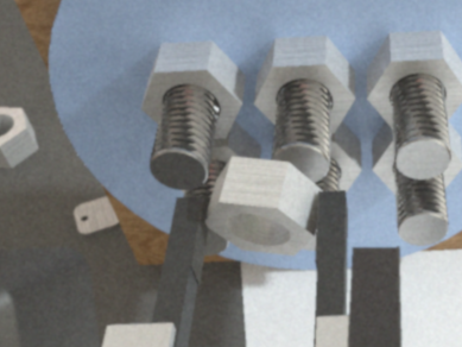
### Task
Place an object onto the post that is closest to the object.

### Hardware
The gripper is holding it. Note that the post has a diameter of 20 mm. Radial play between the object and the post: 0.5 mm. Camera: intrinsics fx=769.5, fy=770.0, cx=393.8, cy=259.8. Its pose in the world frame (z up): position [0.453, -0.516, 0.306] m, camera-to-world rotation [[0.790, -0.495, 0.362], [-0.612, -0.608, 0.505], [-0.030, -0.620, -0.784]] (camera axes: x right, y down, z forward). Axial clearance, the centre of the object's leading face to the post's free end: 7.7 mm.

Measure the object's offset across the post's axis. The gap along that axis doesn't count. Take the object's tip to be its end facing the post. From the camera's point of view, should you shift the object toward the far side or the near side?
The near side

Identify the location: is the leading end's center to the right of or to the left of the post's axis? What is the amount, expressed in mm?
left, 10 mm

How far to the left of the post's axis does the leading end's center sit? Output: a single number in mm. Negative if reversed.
10

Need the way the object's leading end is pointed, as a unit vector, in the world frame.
[0.71, 0.67, 0.20]

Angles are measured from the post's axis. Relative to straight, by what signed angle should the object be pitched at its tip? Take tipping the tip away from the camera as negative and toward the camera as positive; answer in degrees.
-14°

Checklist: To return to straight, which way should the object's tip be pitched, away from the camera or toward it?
The tip should be pitched 14° away from the camera.

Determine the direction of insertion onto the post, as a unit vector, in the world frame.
[0.59, 0.81, 0.00]

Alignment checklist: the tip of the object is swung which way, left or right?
right

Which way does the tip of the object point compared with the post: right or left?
Right

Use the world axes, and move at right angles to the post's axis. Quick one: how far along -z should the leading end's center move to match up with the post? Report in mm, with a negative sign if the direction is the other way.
-1

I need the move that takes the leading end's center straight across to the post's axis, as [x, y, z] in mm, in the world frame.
[8.2, -5.9, 0.9]
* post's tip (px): (300, 166)
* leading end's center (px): (269, 185)
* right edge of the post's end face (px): (327, 168)
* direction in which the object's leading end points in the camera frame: [0.14, -0.89, 0.44]
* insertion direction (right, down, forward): [-0.03, -0.78, 0.62]
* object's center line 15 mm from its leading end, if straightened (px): (266, 219)
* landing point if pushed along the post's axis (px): (271, 169)
